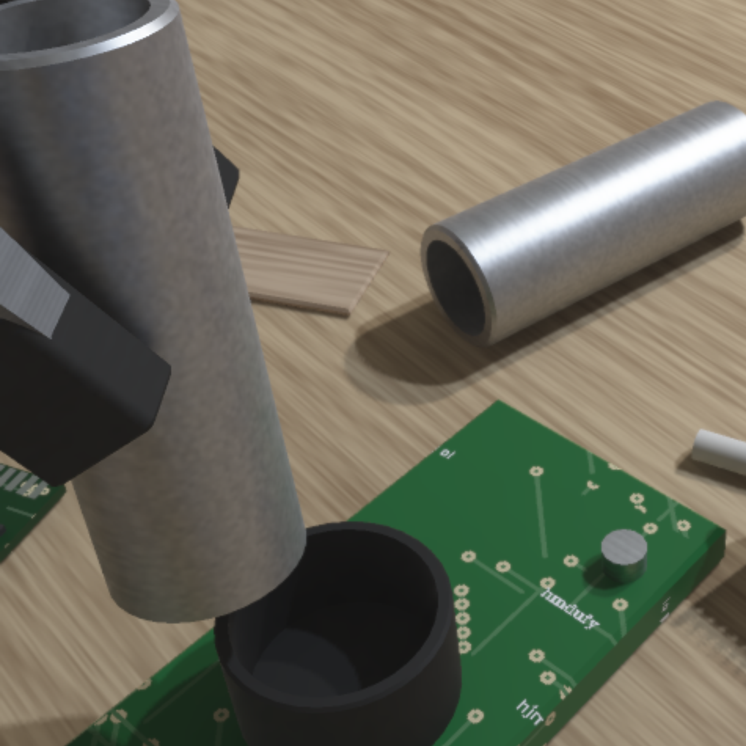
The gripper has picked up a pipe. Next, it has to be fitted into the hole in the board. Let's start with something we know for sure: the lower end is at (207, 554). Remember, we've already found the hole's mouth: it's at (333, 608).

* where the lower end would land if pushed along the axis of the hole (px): (224, 613)
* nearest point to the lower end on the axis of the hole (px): (321, 549)
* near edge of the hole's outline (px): (357, 691)
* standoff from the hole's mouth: 9.6 mm
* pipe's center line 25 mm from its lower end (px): (148, 349)
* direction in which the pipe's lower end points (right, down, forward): [0.09, 0.87, 0.49]
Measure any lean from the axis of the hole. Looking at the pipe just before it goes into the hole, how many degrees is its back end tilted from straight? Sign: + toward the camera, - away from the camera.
-10°
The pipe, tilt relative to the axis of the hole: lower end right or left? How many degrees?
1° right
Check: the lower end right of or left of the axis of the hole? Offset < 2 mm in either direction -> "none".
left
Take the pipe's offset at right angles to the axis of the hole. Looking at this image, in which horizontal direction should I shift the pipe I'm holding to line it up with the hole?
To the right.
